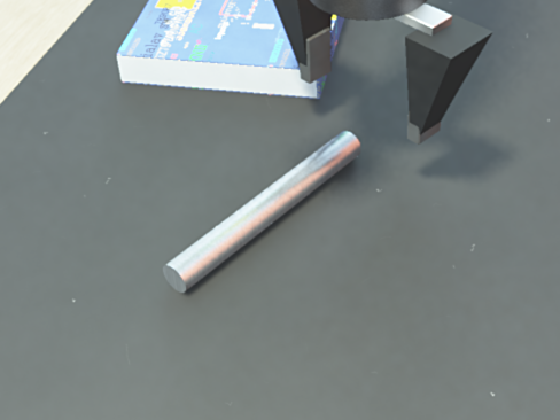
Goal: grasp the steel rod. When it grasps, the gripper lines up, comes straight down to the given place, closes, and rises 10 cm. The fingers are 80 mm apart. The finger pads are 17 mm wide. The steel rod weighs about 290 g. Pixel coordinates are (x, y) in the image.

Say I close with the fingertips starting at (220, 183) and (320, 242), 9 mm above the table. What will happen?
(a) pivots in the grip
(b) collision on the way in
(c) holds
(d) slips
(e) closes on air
c
